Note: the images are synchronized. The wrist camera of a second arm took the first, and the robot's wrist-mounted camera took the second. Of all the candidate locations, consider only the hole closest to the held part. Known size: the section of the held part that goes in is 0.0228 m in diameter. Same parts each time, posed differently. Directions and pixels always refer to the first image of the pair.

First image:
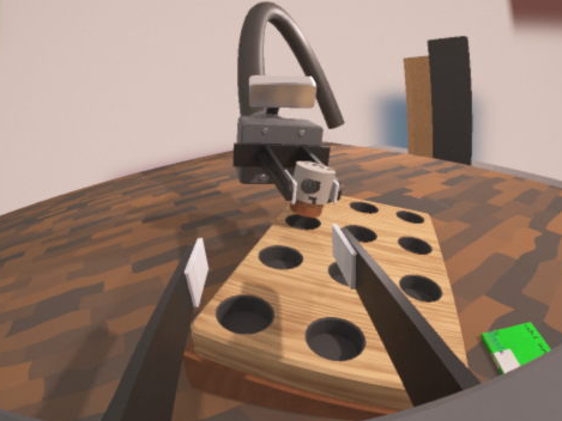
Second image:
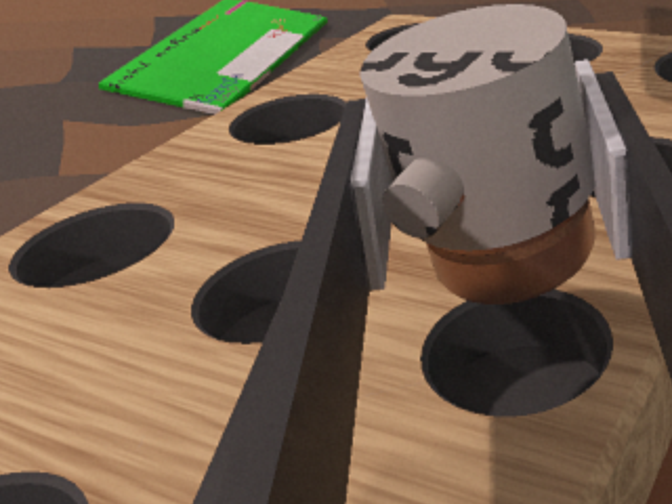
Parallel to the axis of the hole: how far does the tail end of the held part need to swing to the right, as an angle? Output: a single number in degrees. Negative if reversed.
-7

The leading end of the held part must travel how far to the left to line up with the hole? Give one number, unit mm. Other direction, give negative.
0.7

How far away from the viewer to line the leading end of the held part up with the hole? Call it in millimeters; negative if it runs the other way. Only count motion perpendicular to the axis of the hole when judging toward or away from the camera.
5.8

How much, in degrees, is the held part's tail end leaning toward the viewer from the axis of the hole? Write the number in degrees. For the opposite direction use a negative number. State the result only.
-4

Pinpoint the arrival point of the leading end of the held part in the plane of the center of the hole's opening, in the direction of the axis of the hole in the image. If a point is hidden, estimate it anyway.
[303, 225]

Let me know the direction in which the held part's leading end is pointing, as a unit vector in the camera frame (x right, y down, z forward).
[-0.21, 0.91, 0.36]

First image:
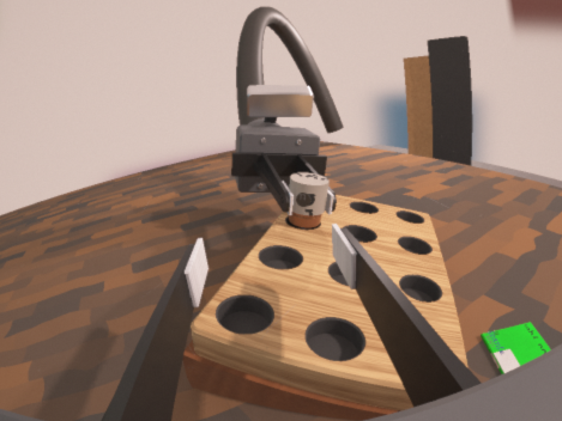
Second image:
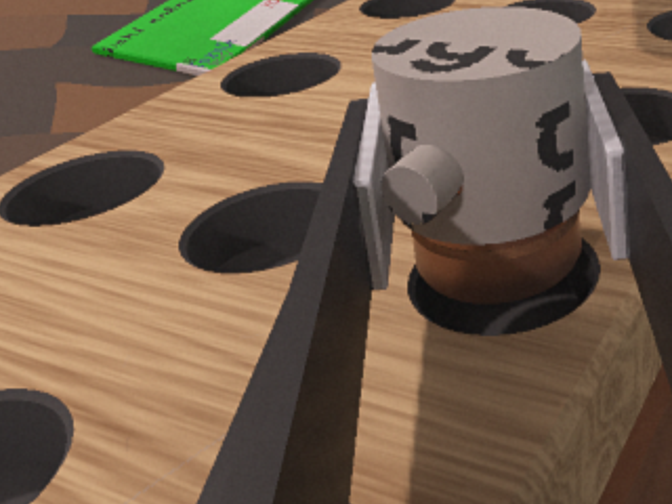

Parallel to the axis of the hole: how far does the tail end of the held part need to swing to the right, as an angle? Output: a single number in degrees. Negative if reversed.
0

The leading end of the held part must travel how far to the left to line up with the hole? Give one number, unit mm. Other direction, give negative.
1.0

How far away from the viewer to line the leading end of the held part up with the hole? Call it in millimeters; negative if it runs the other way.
1.8

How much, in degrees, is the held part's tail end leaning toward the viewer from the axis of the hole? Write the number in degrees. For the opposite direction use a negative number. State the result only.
0

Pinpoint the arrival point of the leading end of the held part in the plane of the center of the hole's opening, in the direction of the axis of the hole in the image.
[304, 222]

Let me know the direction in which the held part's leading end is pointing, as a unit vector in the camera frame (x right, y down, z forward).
[-0.09, 0.90, 0.42]

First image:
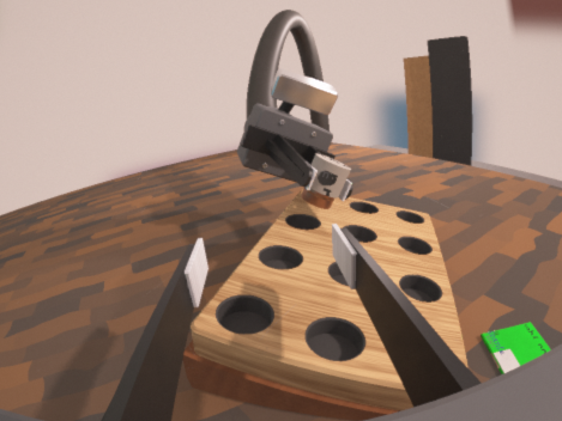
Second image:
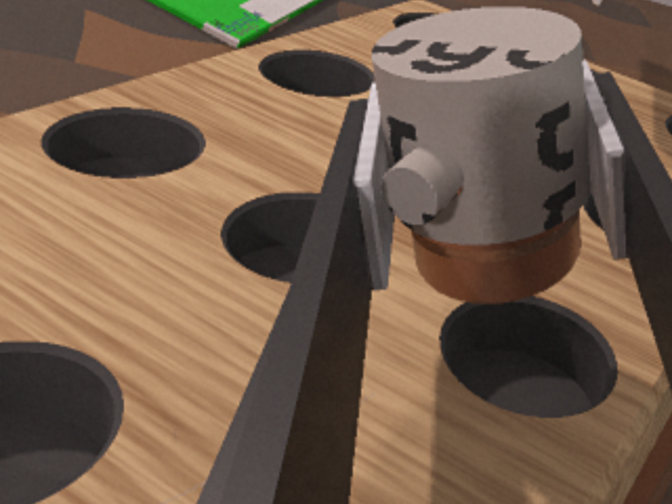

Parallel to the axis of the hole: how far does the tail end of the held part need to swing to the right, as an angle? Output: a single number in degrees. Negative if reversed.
-16

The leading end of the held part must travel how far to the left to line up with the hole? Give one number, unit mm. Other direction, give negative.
7.0

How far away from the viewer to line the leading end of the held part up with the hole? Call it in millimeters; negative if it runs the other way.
-2.8

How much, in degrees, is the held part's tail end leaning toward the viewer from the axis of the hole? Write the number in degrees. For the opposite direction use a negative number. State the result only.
-6

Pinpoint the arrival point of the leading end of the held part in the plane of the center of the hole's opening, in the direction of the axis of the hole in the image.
[312, 221]

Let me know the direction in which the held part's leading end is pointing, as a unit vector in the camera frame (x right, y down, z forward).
[-0.37, 0.87, 0.33]
